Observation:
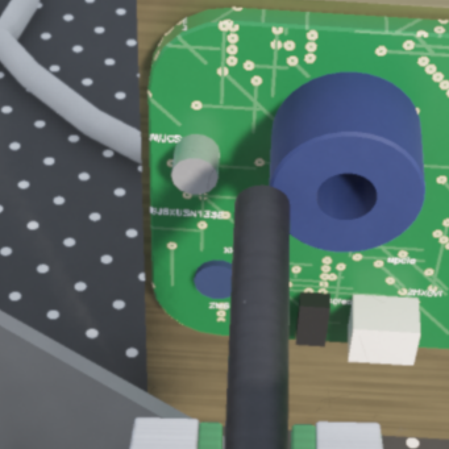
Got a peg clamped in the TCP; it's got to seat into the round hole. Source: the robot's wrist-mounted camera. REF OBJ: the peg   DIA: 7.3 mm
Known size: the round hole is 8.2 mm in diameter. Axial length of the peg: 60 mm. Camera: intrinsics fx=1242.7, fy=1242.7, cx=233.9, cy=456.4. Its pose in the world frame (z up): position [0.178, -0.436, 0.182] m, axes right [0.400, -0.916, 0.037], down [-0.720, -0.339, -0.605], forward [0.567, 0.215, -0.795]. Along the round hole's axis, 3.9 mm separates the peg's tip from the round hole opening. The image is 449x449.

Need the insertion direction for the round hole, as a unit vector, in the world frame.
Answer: [0.93, 0.36, 0.00]

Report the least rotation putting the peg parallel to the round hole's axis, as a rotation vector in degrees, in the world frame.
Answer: [-1, 4, -1]

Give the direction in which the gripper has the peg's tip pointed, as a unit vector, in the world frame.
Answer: [0.92, 0.37, 0.07]

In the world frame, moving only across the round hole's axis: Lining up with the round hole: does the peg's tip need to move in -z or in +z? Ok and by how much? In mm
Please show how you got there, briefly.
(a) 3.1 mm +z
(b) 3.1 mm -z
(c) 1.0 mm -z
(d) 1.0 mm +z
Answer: Move right ≈ 11.2 mm, along [0.36, -0.93, 0.07]
Move away from the camera ≈ 1.8 mm, along [0.02, -0.06, -1.00]
z: 11.2 × 0.07 + 1.8 × -1.0 = -1.0 mm
Final answer: c

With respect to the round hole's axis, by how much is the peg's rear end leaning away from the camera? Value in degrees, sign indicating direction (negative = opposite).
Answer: 4

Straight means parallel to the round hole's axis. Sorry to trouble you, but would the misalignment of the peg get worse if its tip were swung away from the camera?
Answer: No

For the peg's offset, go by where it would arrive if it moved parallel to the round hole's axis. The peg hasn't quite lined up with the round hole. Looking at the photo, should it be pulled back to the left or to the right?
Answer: It should be pulled back to the right.

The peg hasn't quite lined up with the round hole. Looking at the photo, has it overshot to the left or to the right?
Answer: It has overshot to the left.

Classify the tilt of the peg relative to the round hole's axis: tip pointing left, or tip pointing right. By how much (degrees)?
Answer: left, 1°

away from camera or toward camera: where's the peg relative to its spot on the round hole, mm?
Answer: toward camera, 1.8 mm

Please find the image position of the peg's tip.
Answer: (262,205)

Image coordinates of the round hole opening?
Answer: (346,197)

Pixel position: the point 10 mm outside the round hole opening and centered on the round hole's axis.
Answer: (347,248)

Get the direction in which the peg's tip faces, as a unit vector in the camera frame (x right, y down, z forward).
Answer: [0.03, -0.84, 0.55]

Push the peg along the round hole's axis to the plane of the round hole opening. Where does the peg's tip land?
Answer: (263,186)

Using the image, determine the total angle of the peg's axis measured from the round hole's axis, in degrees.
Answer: 4°
